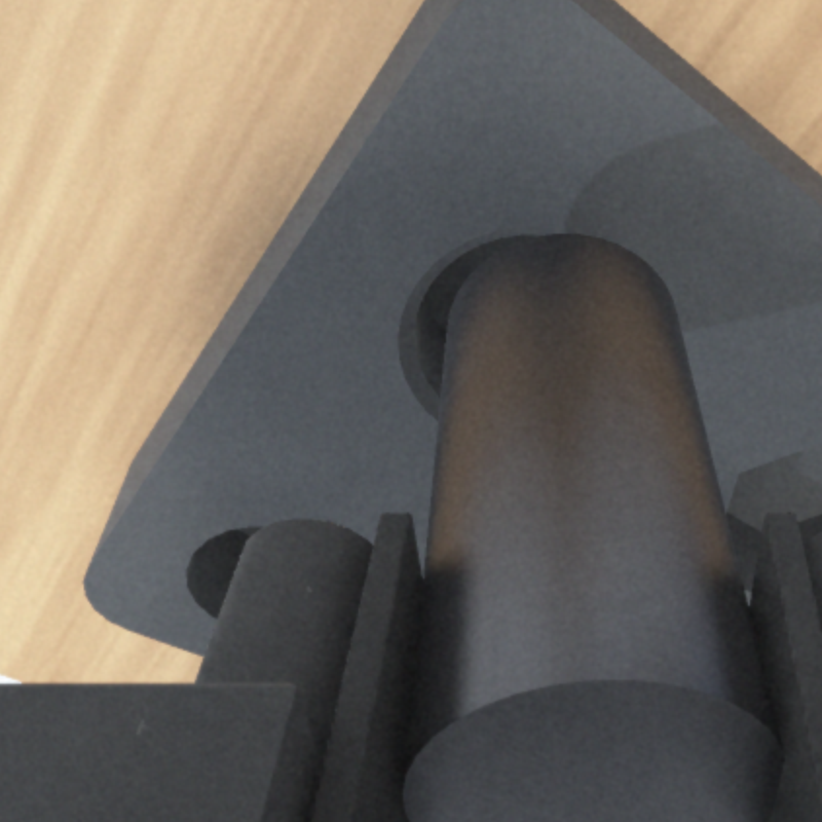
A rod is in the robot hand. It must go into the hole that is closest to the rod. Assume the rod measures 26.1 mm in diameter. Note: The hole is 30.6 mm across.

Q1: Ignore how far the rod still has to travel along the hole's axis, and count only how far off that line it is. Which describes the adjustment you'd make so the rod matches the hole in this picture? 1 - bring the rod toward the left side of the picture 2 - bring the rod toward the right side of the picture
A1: 1
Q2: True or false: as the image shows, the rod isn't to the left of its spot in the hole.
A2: True
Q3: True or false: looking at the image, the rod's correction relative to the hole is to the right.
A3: False
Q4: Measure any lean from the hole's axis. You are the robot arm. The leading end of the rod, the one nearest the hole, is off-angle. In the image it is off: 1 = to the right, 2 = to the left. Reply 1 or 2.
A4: 1
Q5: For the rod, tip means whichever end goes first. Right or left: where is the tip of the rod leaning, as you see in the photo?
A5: right
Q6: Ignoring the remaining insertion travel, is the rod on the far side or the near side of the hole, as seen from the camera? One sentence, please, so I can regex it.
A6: It is on the near side.
